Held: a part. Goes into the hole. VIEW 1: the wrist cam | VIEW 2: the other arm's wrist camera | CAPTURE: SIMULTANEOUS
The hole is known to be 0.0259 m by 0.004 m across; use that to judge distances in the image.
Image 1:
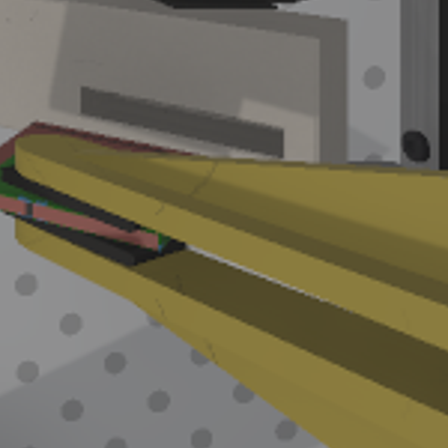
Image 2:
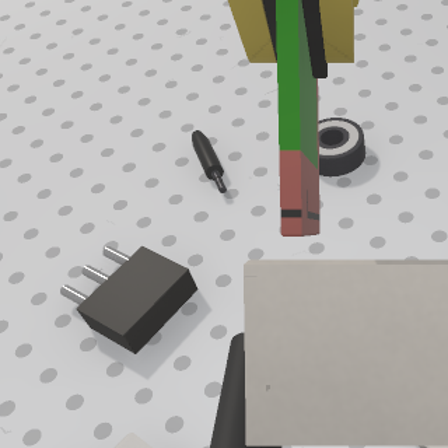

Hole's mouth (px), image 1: (175, 121)
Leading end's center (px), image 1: (123, 145)
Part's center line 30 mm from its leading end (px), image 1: (54, 209)
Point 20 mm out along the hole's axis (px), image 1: (121, 156)
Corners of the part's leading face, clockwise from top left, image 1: (35, 120), (220, 158), (220, 174), (35, 134)
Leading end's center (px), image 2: (303, 235)
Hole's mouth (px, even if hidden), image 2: (334, 265)
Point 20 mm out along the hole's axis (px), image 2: (333, 79)
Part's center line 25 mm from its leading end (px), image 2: (299, 9)
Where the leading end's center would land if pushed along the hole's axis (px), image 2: (303, 266)
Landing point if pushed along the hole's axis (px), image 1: (133, 139)
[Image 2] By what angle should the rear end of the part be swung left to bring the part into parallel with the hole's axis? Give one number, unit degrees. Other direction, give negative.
0
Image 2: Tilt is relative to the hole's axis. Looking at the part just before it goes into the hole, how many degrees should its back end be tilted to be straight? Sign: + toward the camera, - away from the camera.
-5°
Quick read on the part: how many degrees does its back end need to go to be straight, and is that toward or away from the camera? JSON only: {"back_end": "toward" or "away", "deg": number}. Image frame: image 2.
{"back_end": "away", "deg": 5}
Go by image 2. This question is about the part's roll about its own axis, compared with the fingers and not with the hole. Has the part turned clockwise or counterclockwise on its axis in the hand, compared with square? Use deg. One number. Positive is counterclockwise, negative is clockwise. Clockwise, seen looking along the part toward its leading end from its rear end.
0
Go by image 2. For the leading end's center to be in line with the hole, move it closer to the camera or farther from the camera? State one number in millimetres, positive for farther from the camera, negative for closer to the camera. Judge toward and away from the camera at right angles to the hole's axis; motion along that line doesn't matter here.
-5.8
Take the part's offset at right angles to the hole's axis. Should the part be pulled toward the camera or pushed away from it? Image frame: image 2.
pulled
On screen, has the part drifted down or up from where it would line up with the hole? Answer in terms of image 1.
Down
